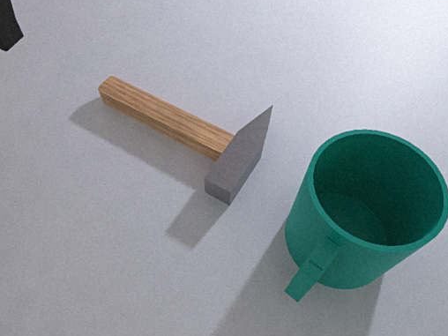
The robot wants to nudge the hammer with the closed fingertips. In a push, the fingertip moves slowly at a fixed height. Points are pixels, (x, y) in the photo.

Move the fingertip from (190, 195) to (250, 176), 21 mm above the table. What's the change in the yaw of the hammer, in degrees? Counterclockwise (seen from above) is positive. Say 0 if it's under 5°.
32
